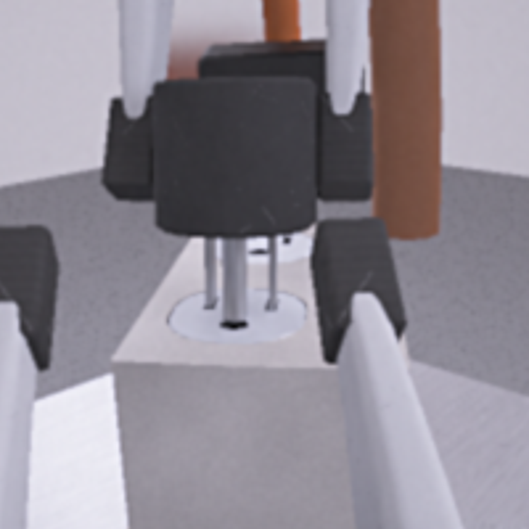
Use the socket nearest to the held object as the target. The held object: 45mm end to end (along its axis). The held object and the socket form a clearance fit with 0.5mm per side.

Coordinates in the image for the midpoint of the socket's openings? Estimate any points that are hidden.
(238, 313)

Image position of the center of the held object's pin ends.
(238, 311)

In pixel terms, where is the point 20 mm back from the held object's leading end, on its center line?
(237, 211)

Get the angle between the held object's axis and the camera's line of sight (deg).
75

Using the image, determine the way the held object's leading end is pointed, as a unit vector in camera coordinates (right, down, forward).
[0.02, 1.00, 0.09]

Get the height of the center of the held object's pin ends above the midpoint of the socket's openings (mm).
1.1

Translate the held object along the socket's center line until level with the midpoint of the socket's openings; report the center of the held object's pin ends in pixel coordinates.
(238, 316)

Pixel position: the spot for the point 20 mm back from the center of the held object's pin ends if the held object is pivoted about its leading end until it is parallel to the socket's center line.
(236, 213)

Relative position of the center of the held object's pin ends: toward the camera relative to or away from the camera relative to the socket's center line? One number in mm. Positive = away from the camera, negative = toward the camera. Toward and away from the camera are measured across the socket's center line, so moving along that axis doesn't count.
-1.7

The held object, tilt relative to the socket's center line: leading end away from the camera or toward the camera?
Toward

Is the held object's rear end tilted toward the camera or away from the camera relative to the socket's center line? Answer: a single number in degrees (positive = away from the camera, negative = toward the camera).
+7
